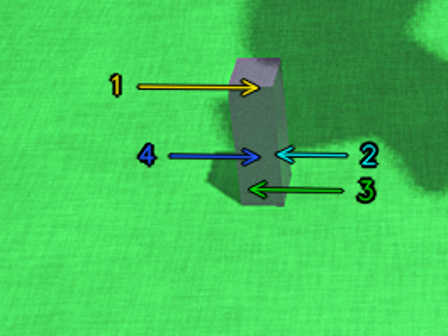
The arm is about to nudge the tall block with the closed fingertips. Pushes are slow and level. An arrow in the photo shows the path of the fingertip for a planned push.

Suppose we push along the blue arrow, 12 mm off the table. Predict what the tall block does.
It slides, and turns clockwise by about 35° (seen from above).
